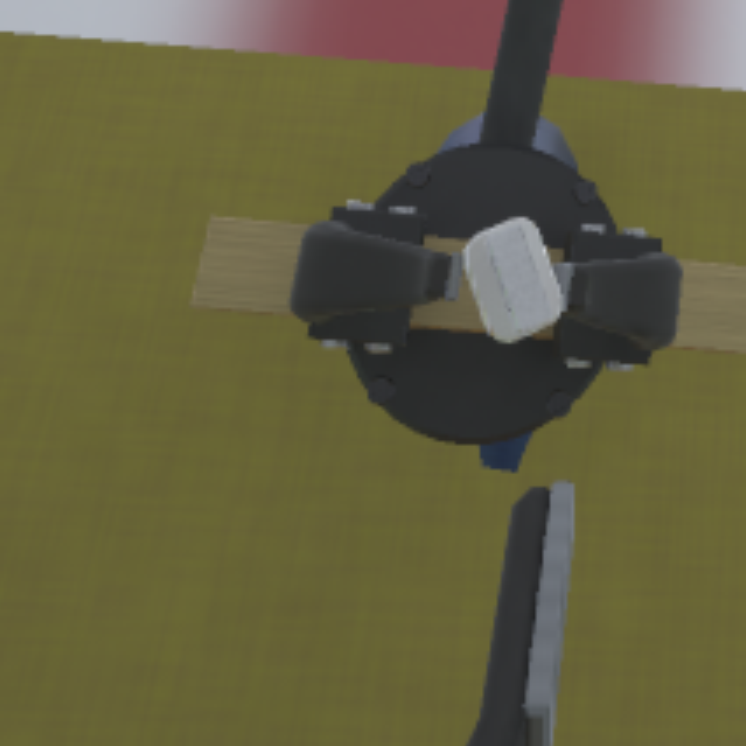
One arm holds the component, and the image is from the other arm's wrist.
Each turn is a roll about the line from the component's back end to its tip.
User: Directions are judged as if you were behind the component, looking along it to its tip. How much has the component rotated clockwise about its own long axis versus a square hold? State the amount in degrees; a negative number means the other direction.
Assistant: 28

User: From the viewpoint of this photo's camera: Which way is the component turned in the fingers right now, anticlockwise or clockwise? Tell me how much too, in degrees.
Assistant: 28 deg anticlockwise

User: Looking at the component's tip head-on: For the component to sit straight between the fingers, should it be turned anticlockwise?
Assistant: no
